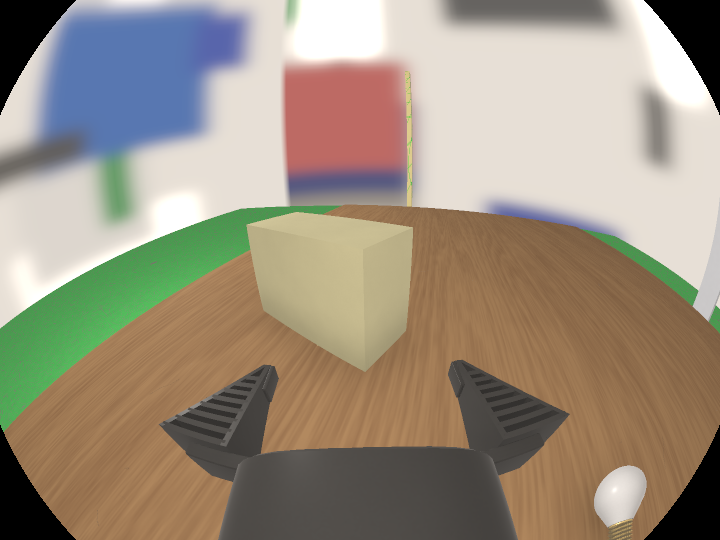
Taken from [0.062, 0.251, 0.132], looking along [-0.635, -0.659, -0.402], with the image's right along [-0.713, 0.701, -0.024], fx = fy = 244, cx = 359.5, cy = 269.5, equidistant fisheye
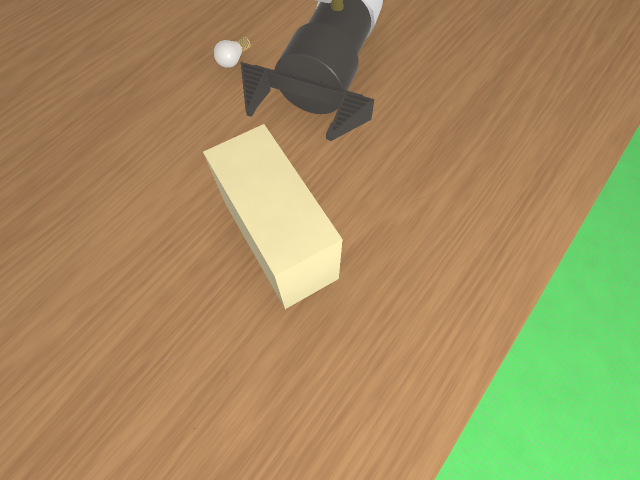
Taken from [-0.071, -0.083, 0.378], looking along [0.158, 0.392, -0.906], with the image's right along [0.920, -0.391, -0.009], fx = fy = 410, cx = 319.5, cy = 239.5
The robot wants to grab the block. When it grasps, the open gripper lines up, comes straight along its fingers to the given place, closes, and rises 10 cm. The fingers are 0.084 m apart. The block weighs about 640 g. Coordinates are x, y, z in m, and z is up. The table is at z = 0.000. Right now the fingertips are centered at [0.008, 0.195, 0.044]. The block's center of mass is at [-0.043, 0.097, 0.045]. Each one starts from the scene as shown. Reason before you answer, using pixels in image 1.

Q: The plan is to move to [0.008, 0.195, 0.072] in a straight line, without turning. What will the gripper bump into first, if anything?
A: Path of the gripper's tip: [363, 374] to [362, 327]
Height above the table: 0.044 m to 0.072 m
Nothing is in the way.
Answer: Nothing

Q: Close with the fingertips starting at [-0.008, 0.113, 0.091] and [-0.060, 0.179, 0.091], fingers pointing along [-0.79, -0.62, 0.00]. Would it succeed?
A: Open fingertips: [289, 237] and [422, 238]
Their height above the table: 0.091 m
Way in: clear.
The fingers overlap it by 0.021 m from their tips.
They meet a corner or a slope.
That's too steep for friction to hold.
Answer: No
